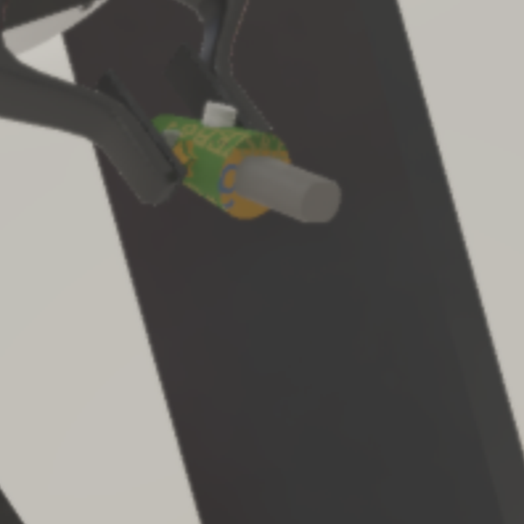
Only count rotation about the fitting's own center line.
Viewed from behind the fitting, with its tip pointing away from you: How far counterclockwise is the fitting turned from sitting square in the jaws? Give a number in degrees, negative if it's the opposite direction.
+19
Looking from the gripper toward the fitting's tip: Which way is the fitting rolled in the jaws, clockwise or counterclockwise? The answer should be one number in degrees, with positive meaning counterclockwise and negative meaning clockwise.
+19
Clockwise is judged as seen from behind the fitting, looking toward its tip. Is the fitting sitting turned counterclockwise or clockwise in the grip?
Counterclockwise
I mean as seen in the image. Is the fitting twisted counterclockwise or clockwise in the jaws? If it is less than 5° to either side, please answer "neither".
Clockwise
